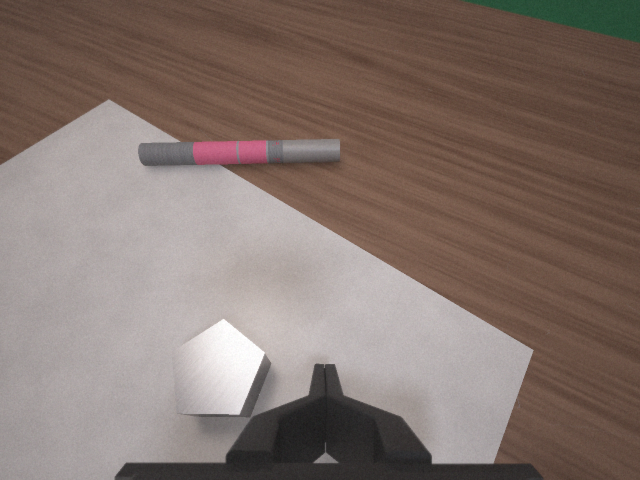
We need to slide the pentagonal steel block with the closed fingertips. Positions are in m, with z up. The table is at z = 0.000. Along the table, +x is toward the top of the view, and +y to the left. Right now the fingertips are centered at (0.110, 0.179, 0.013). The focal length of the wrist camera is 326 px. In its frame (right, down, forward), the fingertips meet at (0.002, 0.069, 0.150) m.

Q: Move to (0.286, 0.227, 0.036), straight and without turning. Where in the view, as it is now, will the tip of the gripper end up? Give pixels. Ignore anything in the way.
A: (252, 101)

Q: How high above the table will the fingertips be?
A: 0.036 m

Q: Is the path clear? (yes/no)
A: yes

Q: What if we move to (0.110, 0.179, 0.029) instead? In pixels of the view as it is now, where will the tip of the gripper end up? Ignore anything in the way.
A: (325, 383)

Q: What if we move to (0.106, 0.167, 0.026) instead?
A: (355, 395)

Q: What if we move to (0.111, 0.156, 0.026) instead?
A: (379, 384)
